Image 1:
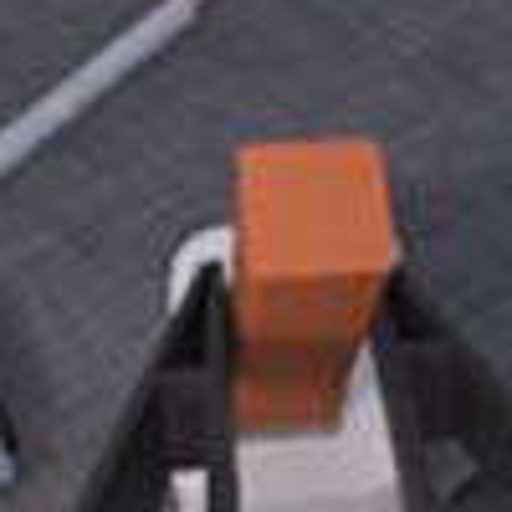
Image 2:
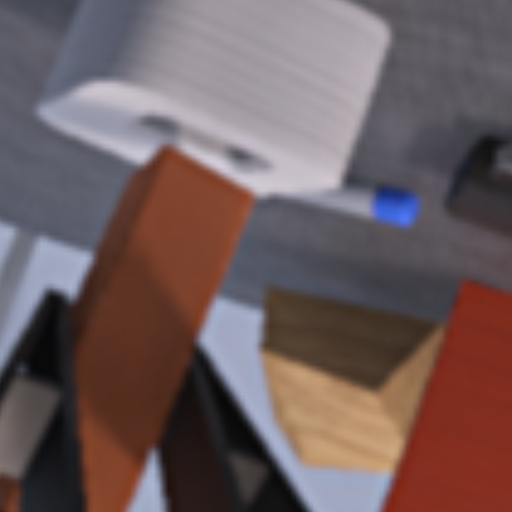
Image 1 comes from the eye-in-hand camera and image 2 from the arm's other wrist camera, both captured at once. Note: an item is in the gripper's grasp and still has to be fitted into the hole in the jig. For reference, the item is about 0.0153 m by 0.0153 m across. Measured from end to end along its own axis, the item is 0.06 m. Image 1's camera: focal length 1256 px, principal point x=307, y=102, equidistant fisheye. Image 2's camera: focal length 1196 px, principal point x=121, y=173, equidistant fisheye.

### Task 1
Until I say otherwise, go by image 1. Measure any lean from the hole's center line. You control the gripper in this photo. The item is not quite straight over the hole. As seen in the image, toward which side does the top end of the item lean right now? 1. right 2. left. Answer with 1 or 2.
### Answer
1
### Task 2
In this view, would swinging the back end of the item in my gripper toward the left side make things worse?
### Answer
No
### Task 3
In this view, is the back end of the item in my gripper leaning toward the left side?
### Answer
No
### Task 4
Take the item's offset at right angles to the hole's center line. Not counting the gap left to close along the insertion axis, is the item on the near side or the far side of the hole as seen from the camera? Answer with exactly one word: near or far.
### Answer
near
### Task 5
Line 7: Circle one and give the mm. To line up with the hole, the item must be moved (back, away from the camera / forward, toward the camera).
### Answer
Back, away from the camera, 3.5 mm
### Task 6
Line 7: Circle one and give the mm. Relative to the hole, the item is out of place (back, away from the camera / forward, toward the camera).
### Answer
Forward, toward the camera, 3.5 mm
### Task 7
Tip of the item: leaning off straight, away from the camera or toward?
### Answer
Away
